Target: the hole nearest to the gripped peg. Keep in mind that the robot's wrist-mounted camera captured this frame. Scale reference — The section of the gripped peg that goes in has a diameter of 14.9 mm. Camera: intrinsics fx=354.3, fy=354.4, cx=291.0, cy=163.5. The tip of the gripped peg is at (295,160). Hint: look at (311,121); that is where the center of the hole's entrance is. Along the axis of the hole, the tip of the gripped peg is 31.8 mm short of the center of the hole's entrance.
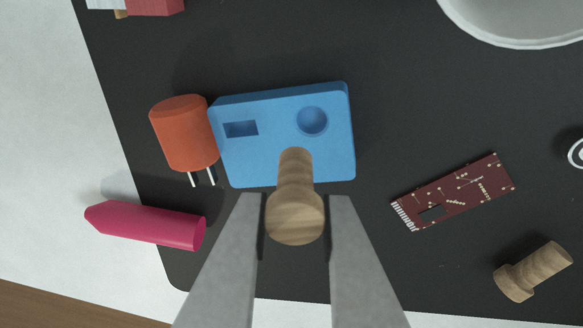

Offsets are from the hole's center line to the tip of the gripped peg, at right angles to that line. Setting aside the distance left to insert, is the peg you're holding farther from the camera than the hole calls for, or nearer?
Farther
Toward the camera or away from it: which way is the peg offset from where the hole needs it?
Away
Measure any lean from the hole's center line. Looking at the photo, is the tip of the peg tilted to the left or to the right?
To the left.
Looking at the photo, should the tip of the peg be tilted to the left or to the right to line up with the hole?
To the right.
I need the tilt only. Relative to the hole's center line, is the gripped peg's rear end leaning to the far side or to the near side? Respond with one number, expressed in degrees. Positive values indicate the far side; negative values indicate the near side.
4
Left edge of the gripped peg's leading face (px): (278,157)
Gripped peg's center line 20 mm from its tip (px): (295,190)
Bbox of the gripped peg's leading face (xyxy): [278, 146, 312, 173]
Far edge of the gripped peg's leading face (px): (292,173)
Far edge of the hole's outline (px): (307,134)
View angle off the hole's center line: 25 degrees
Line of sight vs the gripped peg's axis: 37 degrees
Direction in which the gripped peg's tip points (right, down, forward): [0.02, -0.61, 0.79]
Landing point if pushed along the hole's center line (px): (304,128)
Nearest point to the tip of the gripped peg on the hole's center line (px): (303,151)
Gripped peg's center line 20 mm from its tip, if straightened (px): (288,185)
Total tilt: 10 degrees
